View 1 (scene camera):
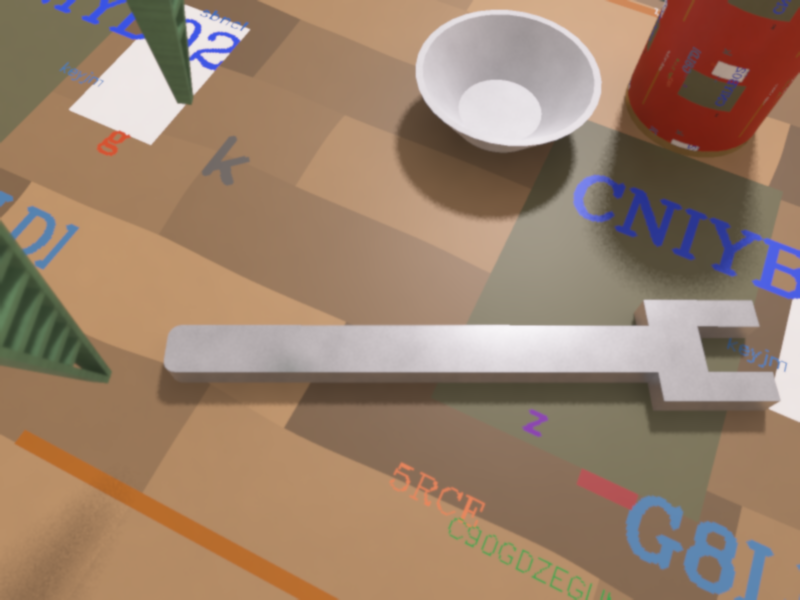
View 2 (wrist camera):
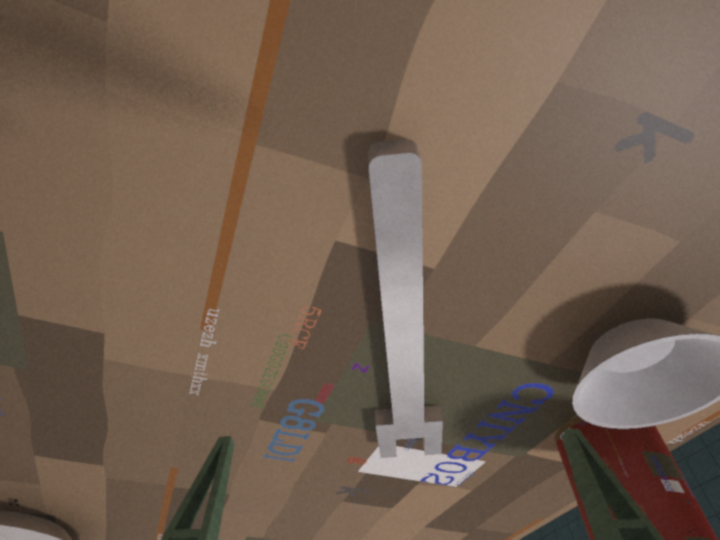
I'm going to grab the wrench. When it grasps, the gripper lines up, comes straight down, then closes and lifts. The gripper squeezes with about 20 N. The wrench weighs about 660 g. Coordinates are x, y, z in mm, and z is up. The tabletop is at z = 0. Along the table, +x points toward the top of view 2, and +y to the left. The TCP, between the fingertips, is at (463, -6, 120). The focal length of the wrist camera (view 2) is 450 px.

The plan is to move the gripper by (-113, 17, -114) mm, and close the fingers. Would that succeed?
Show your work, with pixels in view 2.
Open fingertips: (275, 357) and (417, 355)
Their height above the table: 6 mm
Way in: a finger hits the wrench at (418, 360).
Answer: No

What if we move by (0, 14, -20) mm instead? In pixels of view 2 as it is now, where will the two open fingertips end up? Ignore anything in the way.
(197, 379) and (493, 373)
